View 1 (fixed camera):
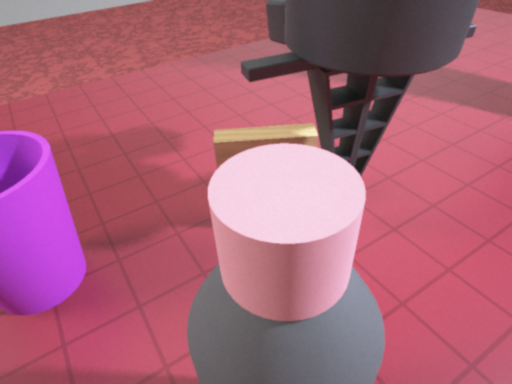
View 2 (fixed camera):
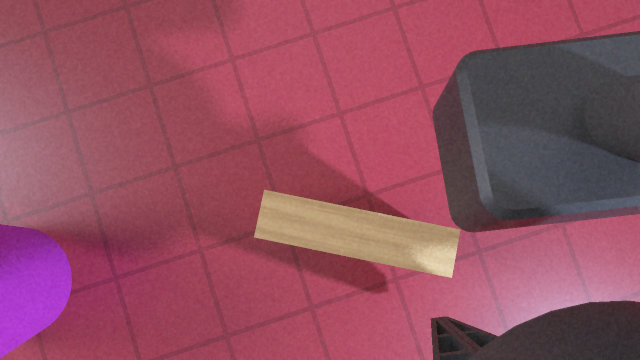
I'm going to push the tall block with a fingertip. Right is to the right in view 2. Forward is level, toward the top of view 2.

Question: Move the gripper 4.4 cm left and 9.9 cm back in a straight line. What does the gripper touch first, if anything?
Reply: The bottle
